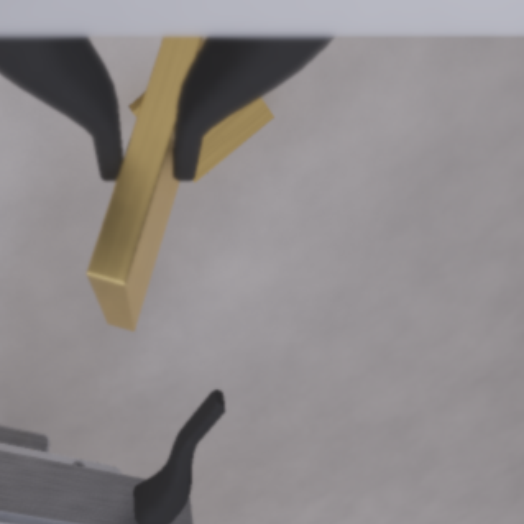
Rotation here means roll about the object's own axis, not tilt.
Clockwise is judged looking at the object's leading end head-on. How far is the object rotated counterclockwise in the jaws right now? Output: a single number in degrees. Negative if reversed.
16

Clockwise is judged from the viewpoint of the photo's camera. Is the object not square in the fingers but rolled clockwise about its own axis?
Yes
